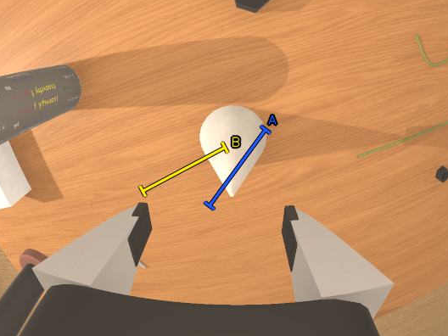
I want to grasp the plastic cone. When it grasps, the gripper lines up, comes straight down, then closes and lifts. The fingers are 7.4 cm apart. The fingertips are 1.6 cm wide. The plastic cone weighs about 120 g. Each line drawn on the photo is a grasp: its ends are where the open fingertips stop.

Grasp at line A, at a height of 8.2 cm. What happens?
It's held firmly, and lifts cleanly.
